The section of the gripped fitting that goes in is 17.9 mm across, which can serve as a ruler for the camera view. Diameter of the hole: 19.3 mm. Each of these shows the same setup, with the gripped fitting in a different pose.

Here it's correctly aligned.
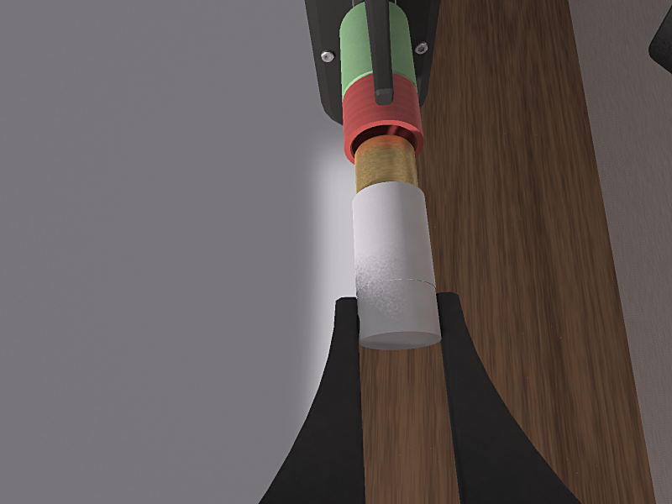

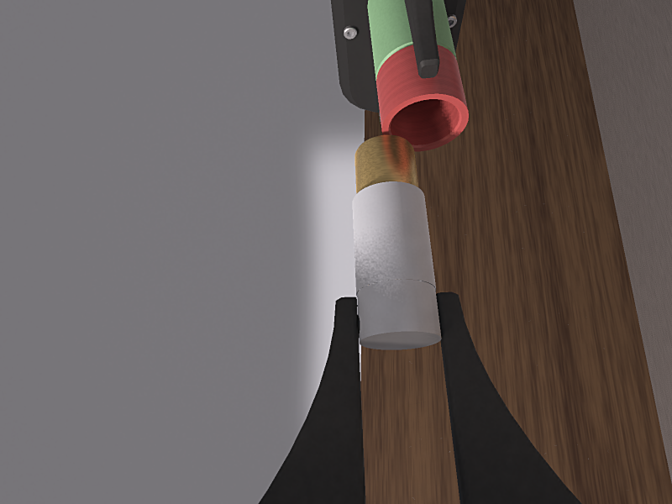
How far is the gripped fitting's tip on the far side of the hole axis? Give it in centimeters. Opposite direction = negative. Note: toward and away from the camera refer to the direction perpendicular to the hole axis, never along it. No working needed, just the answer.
0.8
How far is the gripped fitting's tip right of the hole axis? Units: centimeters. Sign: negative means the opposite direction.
-1.3

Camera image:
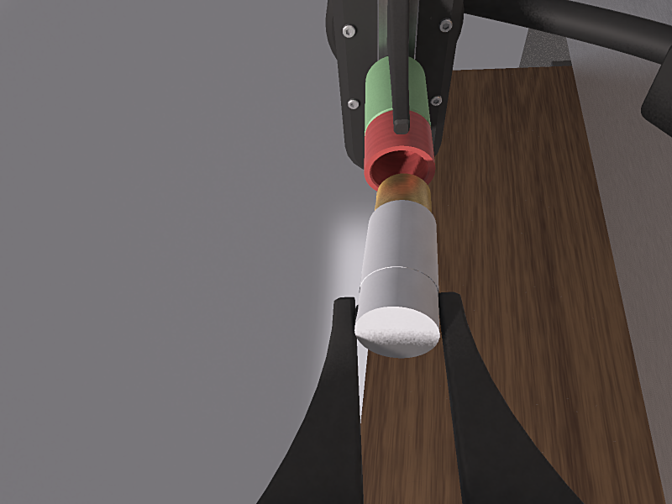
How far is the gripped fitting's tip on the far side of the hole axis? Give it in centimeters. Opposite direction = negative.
0.2
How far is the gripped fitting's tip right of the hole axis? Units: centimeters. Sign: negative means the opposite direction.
0.1

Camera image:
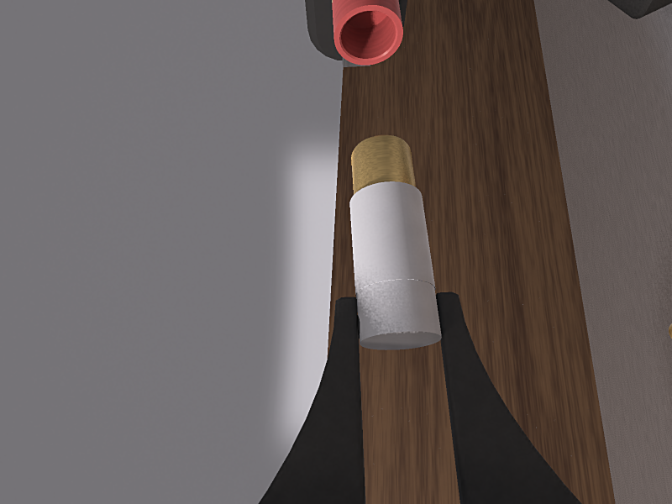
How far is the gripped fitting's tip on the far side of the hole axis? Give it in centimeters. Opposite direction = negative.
0.0
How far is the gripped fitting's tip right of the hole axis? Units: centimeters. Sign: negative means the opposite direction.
0.0

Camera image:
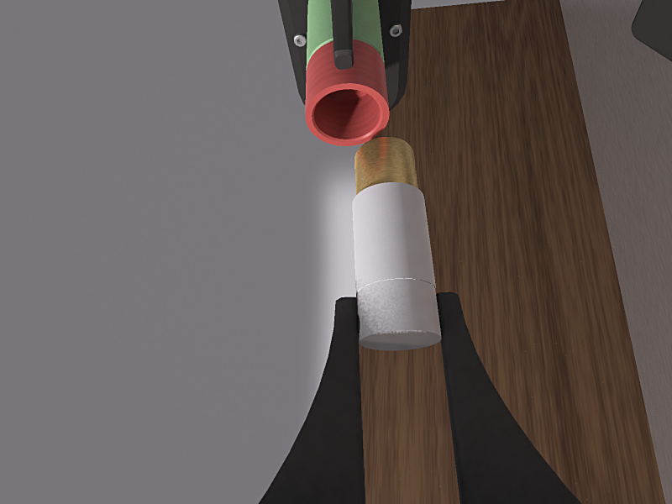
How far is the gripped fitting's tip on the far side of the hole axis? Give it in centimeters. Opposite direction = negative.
1.2
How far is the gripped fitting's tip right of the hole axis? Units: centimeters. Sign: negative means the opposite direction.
1.0

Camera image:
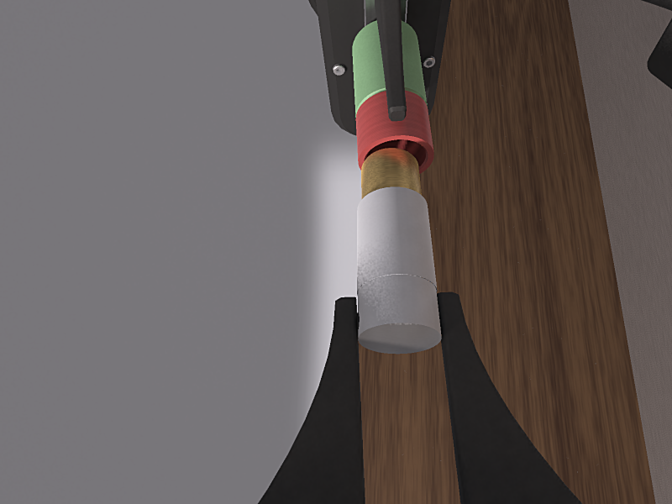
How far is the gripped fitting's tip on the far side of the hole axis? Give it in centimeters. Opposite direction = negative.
-0.1
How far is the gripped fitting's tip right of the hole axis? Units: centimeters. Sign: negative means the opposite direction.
-0.2

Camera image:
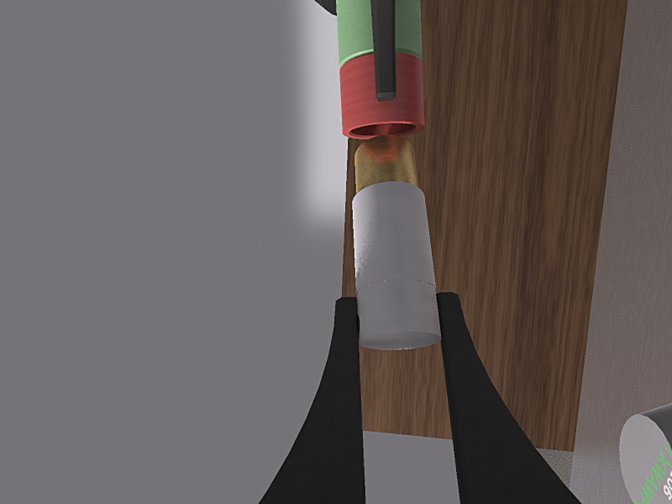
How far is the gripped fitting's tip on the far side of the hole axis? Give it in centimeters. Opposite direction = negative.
0.2
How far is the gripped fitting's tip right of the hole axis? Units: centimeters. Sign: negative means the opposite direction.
0.0
